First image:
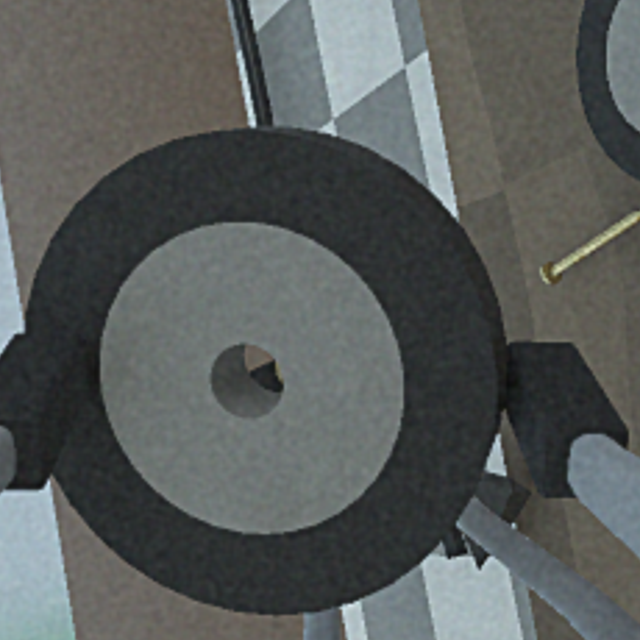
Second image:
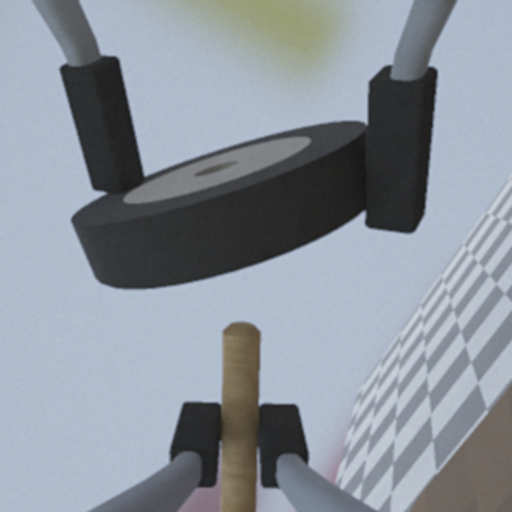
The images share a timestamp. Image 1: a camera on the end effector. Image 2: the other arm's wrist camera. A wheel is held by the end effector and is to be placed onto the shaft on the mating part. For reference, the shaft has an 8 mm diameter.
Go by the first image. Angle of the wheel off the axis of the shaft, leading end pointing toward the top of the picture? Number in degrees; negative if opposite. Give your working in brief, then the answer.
Leading end at [277, 358]
10 mm back along its center line: [252, 377]
If it were straight, that would be at [271, 355]
The difference has a component of 21.4 px toward the bottom of the picture
At about 8.59 px/mm, that's 21.4 / 8.59 = 2.5 mm
Its rear end leans asin(2.5 / 10) = 14° that way, so its leading end points toward the top of the picture
=> 14
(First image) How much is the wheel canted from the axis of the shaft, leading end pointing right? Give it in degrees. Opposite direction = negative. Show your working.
Leading end at [277, 358]
10 mm back along its center line: [252, 377]
If it were straight, that would be at [271, 355]
The difference has a component of 19.2 px left
At about 8.56 px/mm, that's 19.2 / 8.56 = 2.2 mm
Its rear end leans asin(2.2 / 10) = 13° that way, so its leading end points right
=> 13
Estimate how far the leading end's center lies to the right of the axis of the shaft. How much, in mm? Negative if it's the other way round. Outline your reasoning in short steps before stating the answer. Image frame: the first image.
Leading end at [277, 358], shaft at [303, 365]
Gap along the axis ≈ 19.1 mm
Pushed straight on, it lands at [288, 361]
Its miss has a component of 14.7 px left
Scale that way ≈ 7.05 px/mm
Offset = 14.7 / 7.05 = 2.1 mm
=> -2.1
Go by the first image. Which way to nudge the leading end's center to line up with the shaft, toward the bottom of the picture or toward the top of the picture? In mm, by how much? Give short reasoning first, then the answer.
Leading end at [277, 358], shaft at [303, 365]
Gap along the axis ≈ 19.1 mm
Pushed straight on, it lands at [288, 361]
Its miss has a component of 3.7 px toward the top of the picture
Scale that way ≈ 7.07 px/mm
Offset = 3.7 / 7.07 = 0.5 mm
=> down, 0.5 mm
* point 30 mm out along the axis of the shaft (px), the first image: [288, 360]
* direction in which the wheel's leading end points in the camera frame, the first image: [0.25, -0.18, 0.95]
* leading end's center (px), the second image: [234, 228]
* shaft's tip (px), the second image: [241, 324]
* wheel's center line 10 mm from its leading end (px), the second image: [219, 178]
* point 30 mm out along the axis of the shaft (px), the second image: [244, 171]
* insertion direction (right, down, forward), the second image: [-0.02, 0.95, 0.31]
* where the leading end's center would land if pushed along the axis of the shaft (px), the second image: [233, 322]
